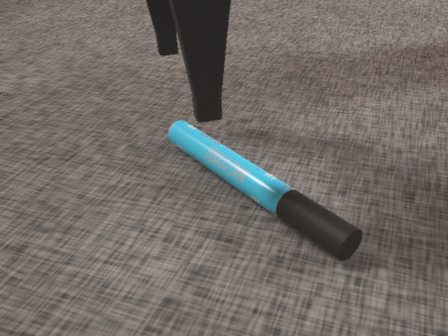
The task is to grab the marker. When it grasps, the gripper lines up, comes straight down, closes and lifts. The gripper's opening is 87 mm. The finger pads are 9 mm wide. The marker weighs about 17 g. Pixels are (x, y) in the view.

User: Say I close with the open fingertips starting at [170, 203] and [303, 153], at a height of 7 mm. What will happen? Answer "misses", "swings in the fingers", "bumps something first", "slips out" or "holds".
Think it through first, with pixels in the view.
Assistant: Way in: clear.
The fingers overlap it by 9 mm from their tips.
Width at the pads: 16 mm
Once gripped, the pads press on it about 5° from head-on.
Weight: about 17 g
Center of mass: [249, 178], 5 mm horizontally from the middle of where it's gripped
The pads can hold that.
Answer: holds
